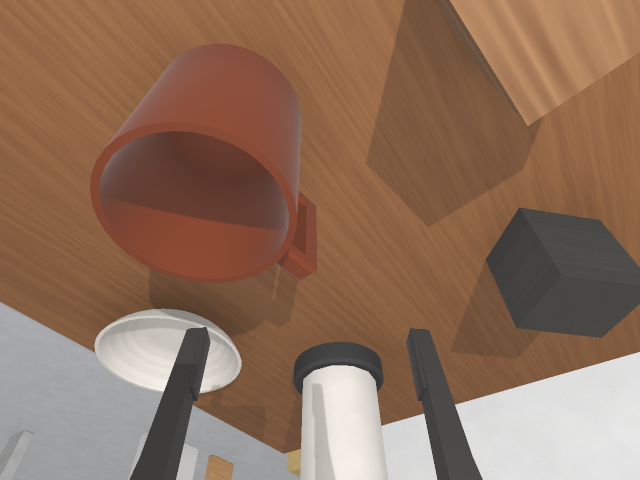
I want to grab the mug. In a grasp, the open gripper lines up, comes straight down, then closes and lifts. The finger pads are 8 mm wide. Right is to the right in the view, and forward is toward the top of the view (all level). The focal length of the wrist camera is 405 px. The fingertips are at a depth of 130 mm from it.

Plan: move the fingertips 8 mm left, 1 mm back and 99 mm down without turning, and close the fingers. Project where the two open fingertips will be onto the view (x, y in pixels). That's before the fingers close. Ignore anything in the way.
(231, 169) and (358, 171)

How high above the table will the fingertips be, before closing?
48 mm

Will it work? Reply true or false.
true

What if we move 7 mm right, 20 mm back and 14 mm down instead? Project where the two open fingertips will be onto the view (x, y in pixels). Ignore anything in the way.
(245, 333) and (413, 334)

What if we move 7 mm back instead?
(212, 346) and (405, 346)

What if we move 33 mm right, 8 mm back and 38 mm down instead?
(311, 266) and (468, 267)
